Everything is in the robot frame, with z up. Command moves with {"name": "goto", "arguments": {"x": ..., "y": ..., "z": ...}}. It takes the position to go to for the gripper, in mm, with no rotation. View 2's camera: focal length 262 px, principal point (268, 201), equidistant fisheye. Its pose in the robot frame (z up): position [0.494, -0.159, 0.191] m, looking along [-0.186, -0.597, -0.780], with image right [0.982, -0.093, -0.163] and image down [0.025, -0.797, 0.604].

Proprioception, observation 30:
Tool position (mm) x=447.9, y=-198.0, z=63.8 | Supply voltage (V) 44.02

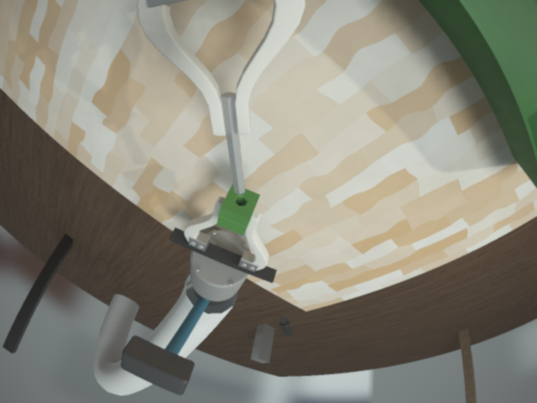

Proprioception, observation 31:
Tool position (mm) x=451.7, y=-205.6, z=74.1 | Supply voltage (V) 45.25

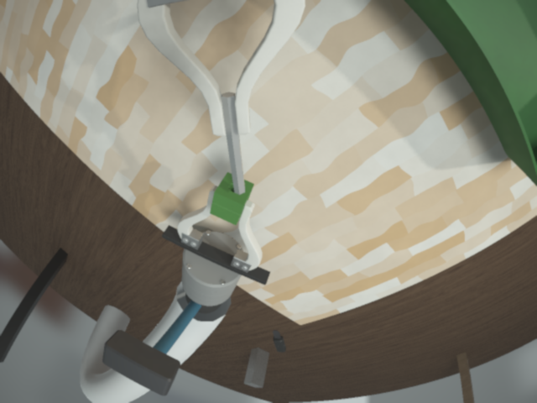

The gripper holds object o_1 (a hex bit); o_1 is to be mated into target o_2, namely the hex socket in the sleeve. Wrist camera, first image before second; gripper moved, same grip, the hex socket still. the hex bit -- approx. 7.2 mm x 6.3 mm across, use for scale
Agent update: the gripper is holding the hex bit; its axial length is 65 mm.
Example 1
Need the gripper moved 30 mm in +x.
{"name": "goto", "arguments": {"x": 481.7, "y": -205.6, "z": 74.1}}
